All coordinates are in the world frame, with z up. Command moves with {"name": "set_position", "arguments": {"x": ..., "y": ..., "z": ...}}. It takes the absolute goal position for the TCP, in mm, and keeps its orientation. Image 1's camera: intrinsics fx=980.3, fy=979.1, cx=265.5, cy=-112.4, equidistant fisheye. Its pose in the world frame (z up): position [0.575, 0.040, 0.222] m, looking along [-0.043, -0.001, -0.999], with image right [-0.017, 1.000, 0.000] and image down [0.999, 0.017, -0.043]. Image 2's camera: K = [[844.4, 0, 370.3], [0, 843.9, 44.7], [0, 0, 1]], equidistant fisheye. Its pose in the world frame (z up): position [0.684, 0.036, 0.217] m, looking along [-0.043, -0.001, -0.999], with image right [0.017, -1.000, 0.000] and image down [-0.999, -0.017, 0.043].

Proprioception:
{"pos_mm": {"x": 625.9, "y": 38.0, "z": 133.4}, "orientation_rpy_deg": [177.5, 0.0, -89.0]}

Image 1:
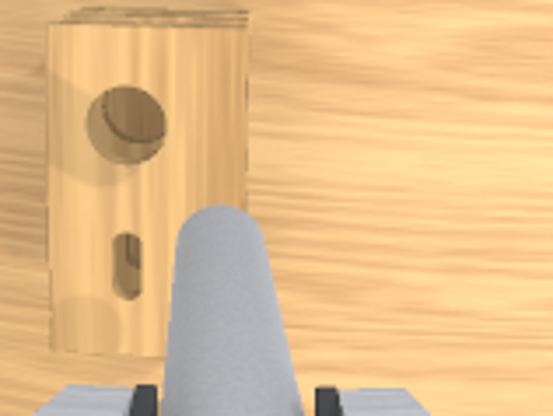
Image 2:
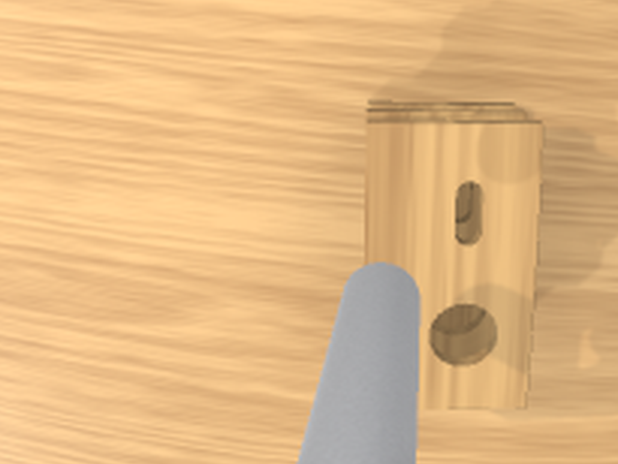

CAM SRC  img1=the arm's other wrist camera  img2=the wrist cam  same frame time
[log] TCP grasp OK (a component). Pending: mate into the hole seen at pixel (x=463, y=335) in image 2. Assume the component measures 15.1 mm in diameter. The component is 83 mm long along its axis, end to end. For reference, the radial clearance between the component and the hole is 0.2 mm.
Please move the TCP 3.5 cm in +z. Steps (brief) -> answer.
Now at {"x": 625.9, "y": 38.0, "z": 133.4}
Move by {"x": 0.0, "y": 0.0, "z": 35.0}
x: 625.9 + 0.0 = 625.9
y: 38.0 + 0.0 = 38.0
z: 133.4 + 35.0 = 168.4
Final answer: {"name": "set_position", "arguments": {"x": 625.9, "y": 38.0, "z": 168.4}}
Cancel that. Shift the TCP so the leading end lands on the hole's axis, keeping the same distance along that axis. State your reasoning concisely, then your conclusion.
Now at {"x": 625.9, "y": 38.0, "z": 133.4}
Move by {"x": -16.4, "y": -19.0, "z": 0.0}
x: 625.9 - 16.4 = 609.5
y: 38.0 - 19.0 = 19.0
z: 133.4 + 0.0 = 133.4
Final answer: {"name": "set_position", "arguments": {"x": 609.5, "y": 19.0, "z": 133.4}}
